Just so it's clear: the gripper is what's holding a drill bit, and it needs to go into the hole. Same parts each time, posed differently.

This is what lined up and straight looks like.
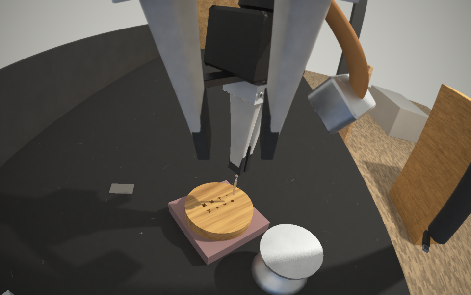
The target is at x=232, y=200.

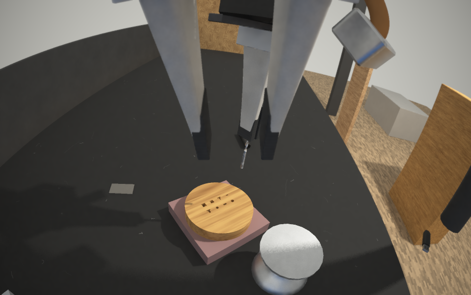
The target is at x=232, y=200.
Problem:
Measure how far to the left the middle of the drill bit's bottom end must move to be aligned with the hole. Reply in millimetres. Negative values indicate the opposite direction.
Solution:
3

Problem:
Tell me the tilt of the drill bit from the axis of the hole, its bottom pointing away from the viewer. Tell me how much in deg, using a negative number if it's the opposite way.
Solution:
-3

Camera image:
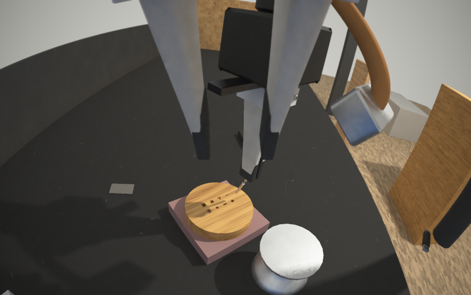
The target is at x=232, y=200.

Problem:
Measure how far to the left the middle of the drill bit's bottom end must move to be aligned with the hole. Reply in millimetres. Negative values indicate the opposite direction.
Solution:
3

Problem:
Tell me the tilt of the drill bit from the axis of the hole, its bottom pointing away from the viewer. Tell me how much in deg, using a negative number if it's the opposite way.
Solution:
13

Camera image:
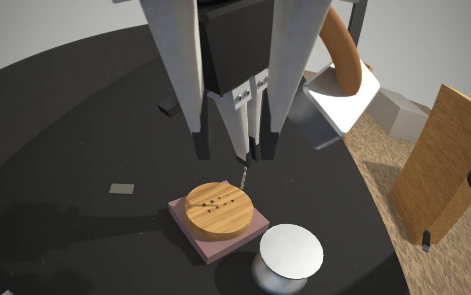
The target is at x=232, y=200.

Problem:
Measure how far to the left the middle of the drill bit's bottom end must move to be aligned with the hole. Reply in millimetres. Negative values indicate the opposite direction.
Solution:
8

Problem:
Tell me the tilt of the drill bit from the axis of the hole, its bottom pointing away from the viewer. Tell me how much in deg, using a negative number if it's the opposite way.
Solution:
-2

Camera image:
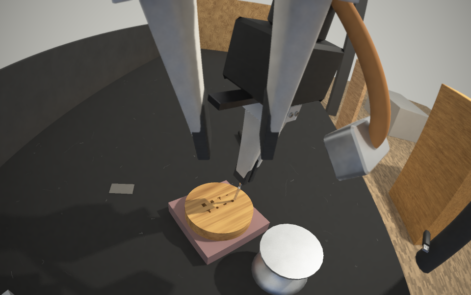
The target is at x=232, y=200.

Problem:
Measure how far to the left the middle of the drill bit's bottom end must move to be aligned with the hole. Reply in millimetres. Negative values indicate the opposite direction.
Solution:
3

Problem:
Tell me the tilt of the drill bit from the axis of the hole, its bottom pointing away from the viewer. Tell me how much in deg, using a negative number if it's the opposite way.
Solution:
5

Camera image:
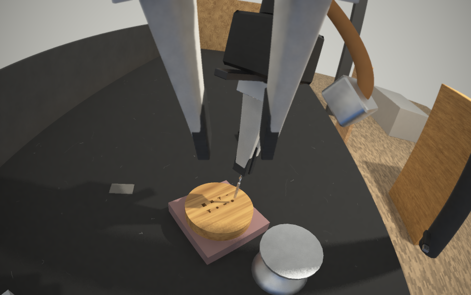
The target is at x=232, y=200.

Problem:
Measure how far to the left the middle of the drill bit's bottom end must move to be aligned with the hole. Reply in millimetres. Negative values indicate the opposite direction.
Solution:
2

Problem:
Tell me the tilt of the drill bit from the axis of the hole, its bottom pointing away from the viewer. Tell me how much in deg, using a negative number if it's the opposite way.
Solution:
-7

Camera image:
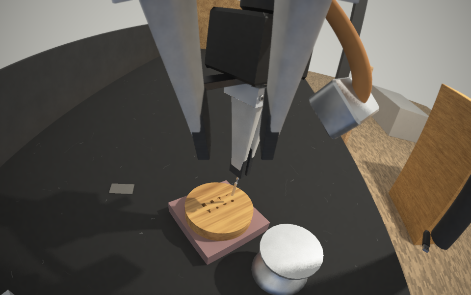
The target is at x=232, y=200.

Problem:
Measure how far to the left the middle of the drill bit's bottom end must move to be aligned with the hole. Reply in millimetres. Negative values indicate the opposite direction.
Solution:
-1

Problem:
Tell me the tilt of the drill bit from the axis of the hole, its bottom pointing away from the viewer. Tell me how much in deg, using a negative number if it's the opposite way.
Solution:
4
